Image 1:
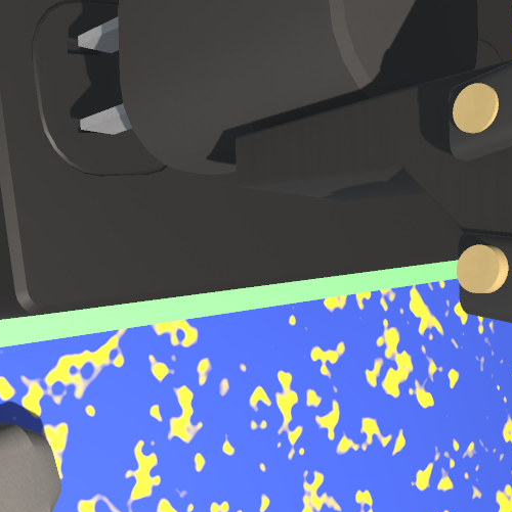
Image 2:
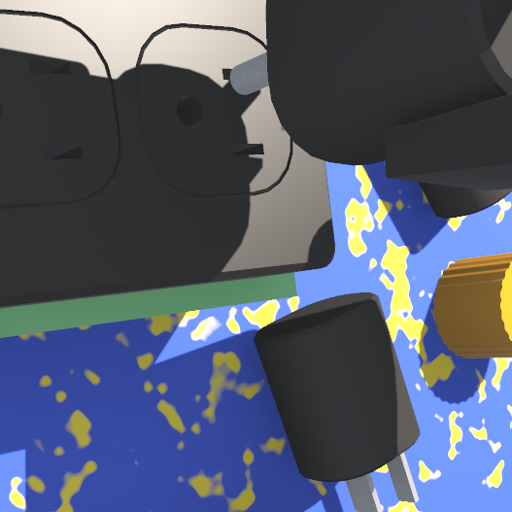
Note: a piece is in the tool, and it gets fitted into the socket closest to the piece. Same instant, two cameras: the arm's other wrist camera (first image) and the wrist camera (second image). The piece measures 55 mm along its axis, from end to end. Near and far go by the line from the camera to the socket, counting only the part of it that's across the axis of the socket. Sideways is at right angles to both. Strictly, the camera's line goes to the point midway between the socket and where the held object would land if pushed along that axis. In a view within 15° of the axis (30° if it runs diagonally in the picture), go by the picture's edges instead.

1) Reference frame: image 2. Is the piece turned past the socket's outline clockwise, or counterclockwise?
clockwise

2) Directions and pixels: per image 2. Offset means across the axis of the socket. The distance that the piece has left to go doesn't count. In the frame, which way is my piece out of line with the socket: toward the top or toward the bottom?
top

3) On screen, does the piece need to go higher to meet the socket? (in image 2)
No

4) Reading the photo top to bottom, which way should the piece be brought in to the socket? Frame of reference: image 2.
Toward the bottom

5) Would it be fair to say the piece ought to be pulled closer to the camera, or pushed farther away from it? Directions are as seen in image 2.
pulled

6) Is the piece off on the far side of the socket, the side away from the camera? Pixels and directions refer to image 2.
Yes
